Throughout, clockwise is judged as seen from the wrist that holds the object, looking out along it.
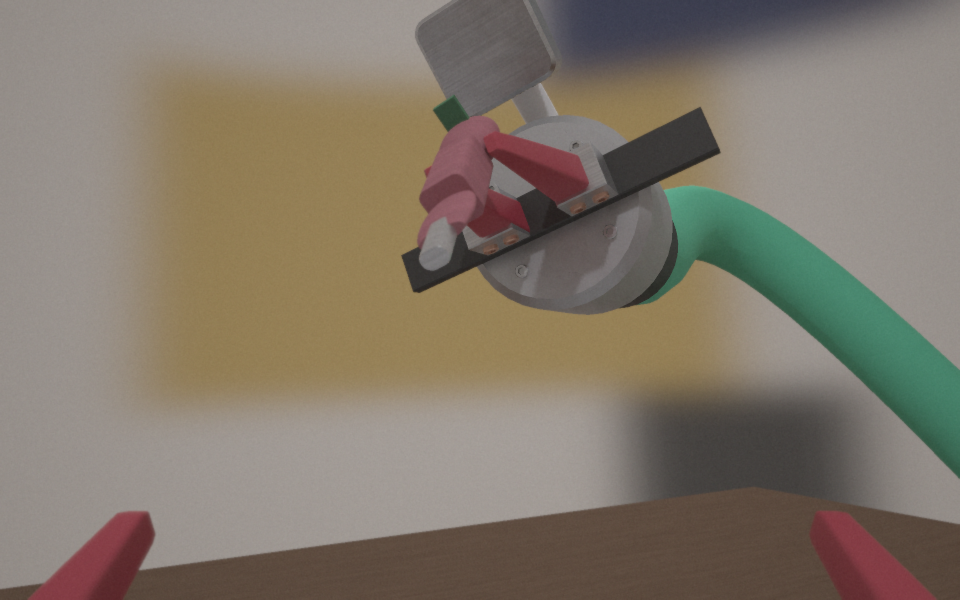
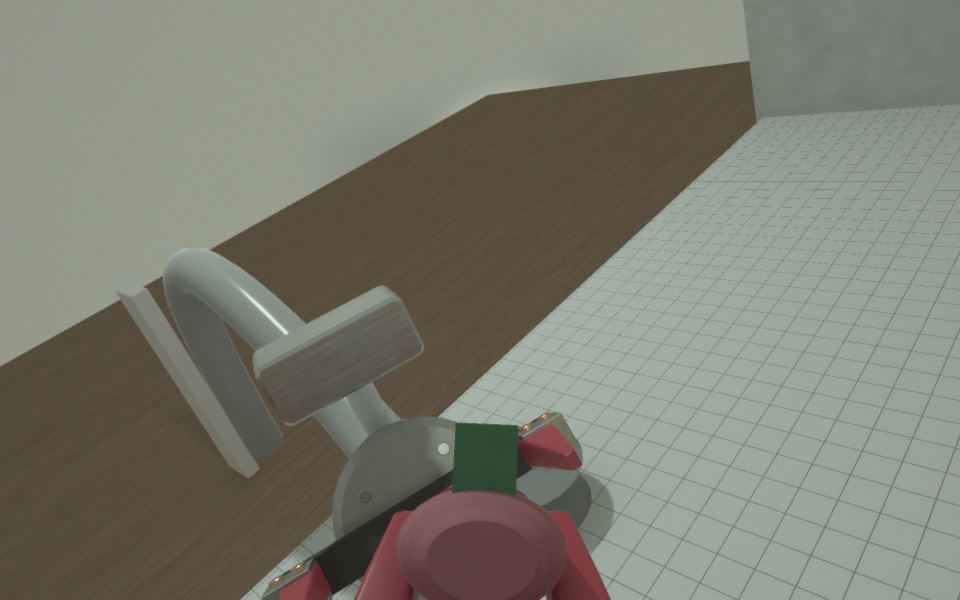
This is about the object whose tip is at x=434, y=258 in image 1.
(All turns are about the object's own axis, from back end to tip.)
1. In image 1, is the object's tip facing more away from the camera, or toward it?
toward
